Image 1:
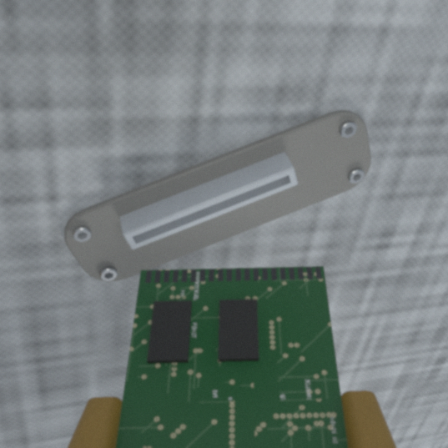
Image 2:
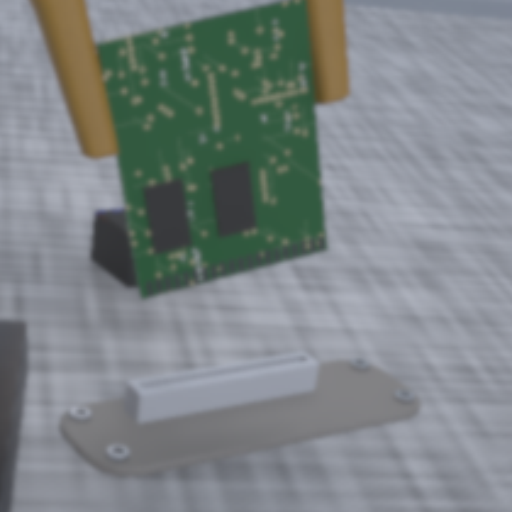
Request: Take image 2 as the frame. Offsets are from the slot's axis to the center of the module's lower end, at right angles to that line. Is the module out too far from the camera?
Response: Yes
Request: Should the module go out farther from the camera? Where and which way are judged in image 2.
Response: No
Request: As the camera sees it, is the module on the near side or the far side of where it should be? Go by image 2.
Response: the far side
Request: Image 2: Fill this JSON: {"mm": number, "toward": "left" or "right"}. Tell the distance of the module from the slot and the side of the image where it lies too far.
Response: {"mm": 1.0, "toward": "left"}
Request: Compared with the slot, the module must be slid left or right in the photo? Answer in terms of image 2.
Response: Right
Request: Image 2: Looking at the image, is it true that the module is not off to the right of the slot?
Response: Yes
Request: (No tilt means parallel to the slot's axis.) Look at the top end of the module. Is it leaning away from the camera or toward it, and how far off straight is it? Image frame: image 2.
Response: Toward the camera, 8 degrees
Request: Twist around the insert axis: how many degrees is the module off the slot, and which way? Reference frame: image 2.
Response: 14°, clockwise
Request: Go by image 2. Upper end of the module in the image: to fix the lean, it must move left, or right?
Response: right
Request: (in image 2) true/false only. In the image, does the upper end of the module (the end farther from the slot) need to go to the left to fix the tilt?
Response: false
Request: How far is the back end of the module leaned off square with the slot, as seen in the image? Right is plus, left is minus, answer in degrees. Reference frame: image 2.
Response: -13°
